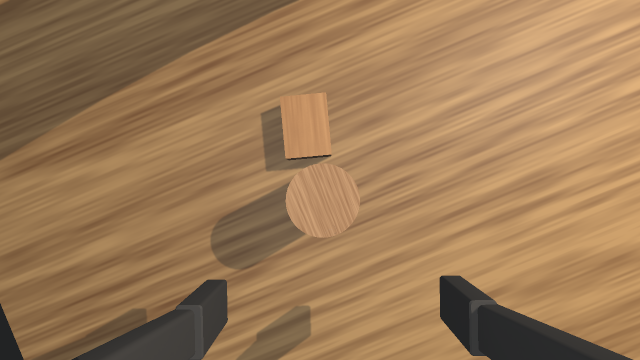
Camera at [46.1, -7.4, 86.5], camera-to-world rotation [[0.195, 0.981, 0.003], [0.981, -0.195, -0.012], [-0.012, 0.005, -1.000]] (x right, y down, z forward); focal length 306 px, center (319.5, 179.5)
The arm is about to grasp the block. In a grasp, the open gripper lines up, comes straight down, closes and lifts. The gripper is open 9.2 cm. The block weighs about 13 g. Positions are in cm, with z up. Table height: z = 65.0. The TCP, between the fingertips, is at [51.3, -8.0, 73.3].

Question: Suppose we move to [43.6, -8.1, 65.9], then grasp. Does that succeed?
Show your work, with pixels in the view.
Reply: Open fingertips: [239, 145] and [375, 142]
Their height above the table: 0.9 cm
Way in: clear.
The fingers overlap it by 1.0 cm from their tips.
Width at the pads: 3.0 cm
Once gripped, the pads press on it head-on.
Weight: about 13 g
Center of mass: [306, 127], 1.1 cm horizontally from the middle of where it's gripped
The pads can hold that.
Answer: Yes

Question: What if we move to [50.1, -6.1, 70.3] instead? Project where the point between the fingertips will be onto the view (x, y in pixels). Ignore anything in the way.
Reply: [362, 248]

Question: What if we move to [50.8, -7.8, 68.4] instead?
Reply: [333, 258]

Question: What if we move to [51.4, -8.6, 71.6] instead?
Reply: [322, 290]

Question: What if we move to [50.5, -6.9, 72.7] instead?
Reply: [354, 271]

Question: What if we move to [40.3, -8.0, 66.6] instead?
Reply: [297, 93]

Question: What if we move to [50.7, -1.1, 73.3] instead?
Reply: [489, 255]
